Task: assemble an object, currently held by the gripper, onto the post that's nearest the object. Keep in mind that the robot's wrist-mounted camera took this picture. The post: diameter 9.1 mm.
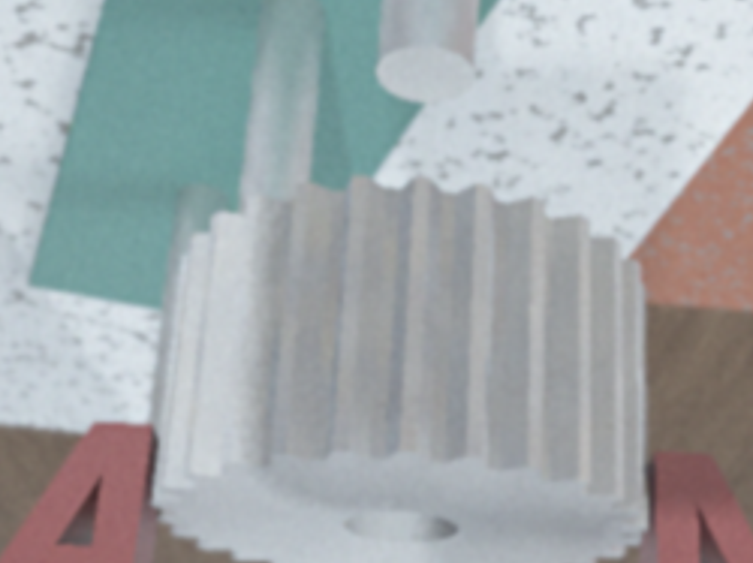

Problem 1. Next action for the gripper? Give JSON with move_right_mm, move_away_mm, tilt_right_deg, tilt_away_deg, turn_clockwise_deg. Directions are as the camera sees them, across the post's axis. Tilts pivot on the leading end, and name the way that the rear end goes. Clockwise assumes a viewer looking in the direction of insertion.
{"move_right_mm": 0.0, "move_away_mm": 0.0, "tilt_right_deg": 0, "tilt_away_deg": 0, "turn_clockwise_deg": 0}

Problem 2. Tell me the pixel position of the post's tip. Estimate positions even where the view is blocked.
[425, 75]

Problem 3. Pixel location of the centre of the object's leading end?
[413, 289]

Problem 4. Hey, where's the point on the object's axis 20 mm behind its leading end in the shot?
[402, 512]

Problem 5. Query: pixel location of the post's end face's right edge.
[474, 78]

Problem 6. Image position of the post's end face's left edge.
[376, 71]

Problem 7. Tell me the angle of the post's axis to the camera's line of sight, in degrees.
56.2 deg

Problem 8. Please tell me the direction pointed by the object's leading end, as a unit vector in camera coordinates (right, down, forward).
[0.03, -0.93, 0.37]

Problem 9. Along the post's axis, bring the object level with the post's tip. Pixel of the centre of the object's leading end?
[425, 75]

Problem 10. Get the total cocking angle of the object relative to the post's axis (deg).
0.4 deg
